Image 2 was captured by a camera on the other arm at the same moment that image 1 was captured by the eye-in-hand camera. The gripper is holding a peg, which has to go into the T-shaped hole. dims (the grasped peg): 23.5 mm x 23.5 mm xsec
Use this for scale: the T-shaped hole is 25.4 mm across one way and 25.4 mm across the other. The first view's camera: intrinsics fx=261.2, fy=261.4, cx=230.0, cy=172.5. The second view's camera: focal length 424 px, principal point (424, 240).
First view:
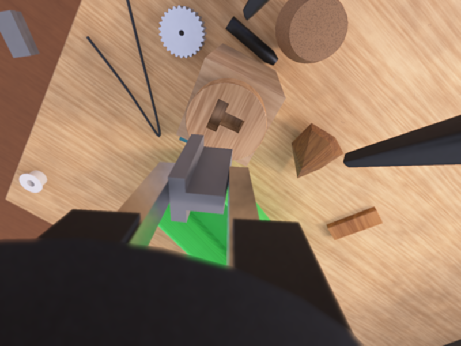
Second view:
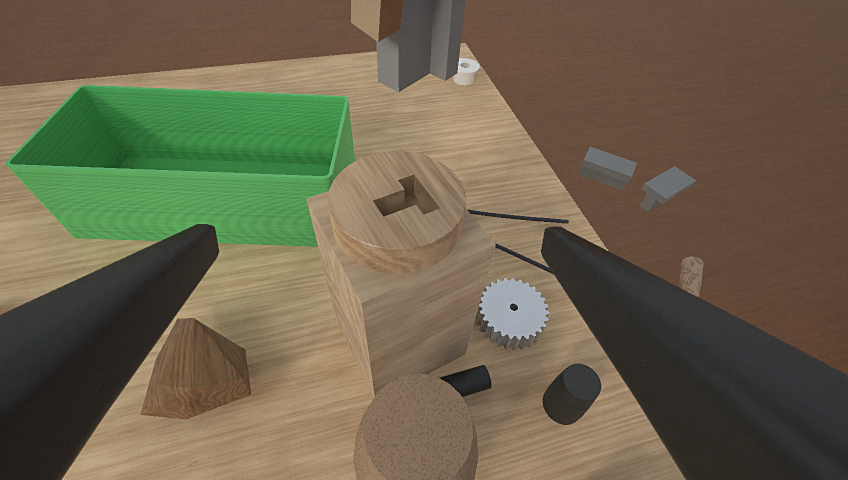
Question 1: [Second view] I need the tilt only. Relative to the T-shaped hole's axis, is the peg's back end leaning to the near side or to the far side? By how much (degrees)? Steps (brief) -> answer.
If it were straight, the peg would be seen about 61° from end-on
It's seen about 61° from end-on
Its back end leans 61 - 61 = 0°
So: 0°
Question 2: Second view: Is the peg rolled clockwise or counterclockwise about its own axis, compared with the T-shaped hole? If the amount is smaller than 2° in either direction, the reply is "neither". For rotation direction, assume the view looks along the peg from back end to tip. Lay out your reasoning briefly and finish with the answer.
Across its tip, its midline runs from (386, 62) to (437, 86)
Matched to the T-shaped hole, that would run from (395, 58) to (427, 90)
So it's rolled about 21° counterclockwise
So: counterclockwise
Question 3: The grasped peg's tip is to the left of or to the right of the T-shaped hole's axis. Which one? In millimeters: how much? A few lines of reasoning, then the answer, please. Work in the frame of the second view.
Tip at (410, 73), T-shaped hole at (402, 199)
Gap along the axis ≈ 61.4 mm
Pushed straight in, it lands at (408, 197)
Its miss has a component of 5.7 px right
Scale that way ≈ 2.16 px/mm
Offset = 5.7 / 2.16 = 2.6 mm
So: right, 2.6 mm
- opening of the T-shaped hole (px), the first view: (226, 120)
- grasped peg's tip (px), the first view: (211, 154)
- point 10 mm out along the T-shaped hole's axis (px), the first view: (225, 125)
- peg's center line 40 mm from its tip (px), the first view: (198, 195)
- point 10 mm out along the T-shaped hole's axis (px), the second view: (403, 183)
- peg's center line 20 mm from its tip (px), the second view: (412, 14)
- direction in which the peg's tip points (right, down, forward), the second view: [-0.04, 0.63, 0.77]
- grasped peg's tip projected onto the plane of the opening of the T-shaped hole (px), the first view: (223, 118)
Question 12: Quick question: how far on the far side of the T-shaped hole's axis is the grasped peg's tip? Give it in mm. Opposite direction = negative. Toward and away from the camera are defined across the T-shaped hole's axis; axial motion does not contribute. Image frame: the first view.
-0.5
